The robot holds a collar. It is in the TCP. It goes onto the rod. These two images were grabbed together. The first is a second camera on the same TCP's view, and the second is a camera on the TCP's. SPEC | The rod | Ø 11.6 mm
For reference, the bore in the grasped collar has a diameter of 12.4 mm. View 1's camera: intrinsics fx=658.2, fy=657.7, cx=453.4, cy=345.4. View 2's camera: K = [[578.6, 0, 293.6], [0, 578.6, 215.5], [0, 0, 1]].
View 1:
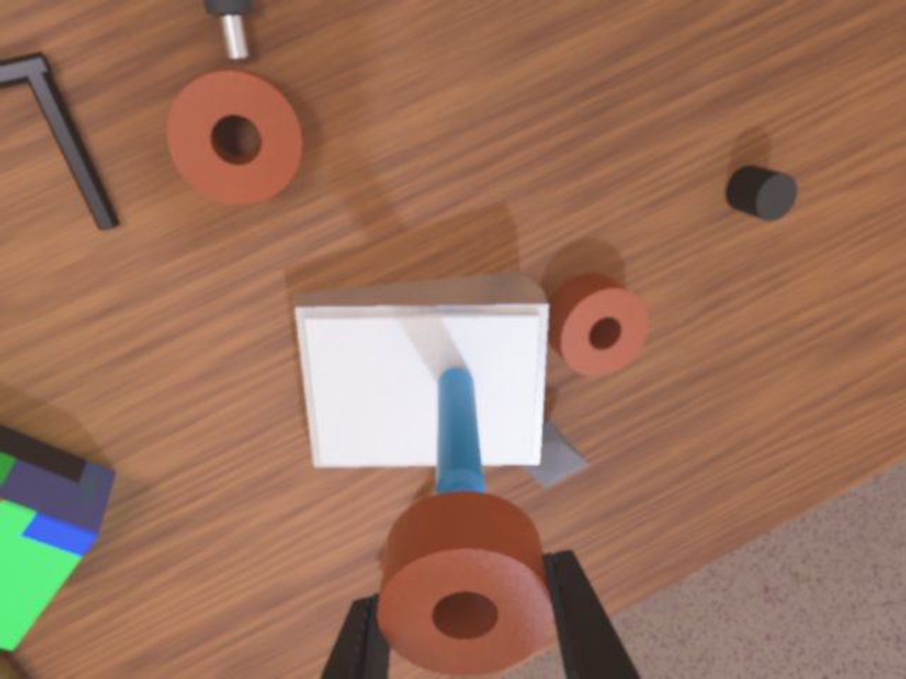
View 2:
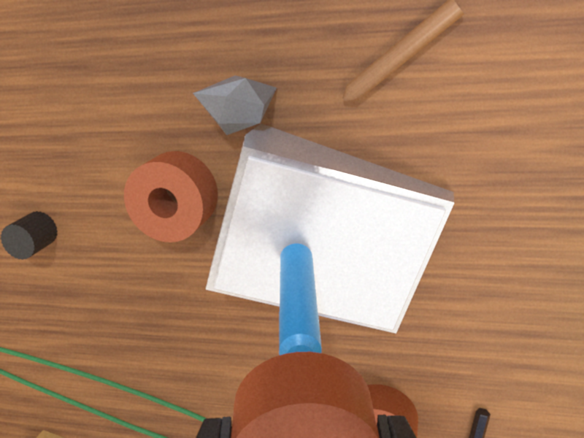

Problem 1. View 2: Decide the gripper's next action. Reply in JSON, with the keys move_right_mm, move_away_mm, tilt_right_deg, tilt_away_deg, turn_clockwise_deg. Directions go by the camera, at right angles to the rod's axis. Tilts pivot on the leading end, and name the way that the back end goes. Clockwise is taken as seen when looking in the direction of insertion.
{"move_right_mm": 0.0, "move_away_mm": 0.4, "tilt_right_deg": -1, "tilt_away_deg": 0, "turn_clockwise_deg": 0}
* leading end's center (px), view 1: x=463, y=552
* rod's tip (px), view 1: x=460, y=494
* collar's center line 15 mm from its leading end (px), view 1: x=465, y=609
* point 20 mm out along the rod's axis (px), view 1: x=463, y=556
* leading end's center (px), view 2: x=302, y=405
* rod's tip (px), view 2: x=300, y=356
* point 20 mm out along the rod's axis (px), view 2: x=302, y=411
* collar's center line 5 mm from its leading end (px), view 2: x=303, y=421
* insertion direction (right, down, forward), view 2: [-0.02, -0.43, 0.90]
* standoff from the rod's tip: 18.6 mm
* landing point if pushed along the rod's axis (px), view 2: x=300, y=355
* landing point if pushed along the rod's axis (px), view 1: x=460, y=495
